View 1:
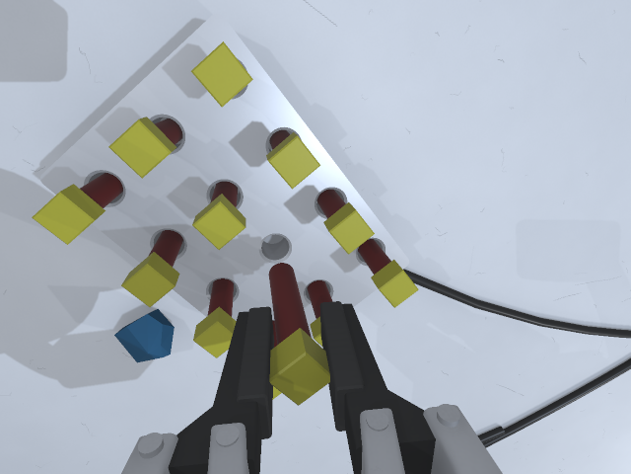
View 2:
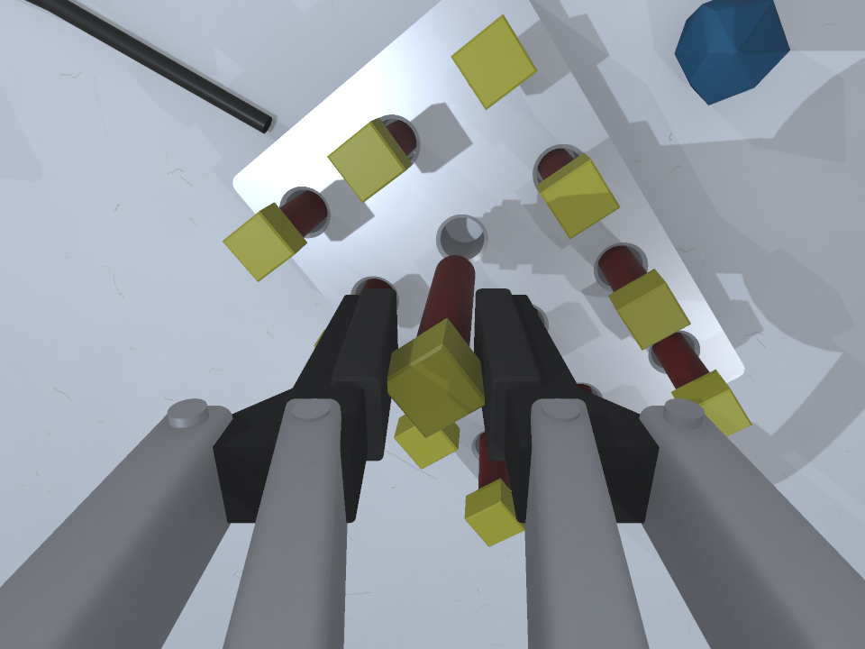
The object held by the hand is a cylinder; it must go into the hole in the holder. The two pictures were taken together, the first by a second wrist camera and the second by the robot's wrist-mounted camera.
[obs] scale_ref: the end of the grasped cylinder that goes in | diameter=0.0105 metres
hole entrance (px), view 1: (275, 248)
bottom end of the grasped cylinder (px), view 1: (281, 274)
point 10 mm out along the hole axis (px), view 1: (277, 257)
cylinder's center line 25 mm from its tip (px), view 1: (288, 308)
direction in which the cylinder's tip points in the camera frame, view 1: [-0.18, -0.38, 0.91]
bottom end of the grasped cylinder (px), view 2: (455, 274)
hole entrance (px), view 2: (462, 240)
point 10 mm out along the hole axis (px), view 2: (460, 249)
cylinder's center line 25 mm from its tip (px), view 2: (448, 312)
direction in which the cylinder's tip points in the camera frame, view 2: [0.09, -0.41, 0.91]
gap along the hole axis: 28.3 mm
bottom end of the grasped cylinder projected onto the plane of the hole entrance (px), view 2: (460, 244)
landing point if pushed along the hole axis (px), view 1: (276, 246)

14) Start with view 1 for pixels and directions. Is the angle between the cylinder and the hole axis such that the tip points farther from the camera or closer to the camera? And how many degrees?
0 degrees

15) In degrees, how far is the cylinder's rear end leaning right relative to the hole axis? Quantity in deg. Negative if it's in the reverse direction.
0

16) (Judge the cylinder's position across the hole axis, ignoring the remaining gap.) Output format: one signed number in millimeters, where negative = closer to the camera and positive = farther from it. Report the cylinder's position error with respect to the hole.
-1.2

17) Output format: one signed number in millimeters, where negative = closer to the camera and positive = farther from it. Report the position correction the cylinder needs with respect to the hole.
1.2

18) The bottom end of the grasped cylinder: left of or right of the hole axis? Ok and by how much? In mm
0.6 mm right

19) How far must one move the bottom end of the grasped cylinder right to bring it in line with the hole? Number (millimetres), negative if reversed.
-0.6

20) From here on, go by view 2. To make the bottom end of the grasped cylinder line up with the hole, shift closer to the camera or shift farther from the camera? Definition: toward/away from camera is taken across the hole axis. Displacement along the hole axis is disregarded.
closer
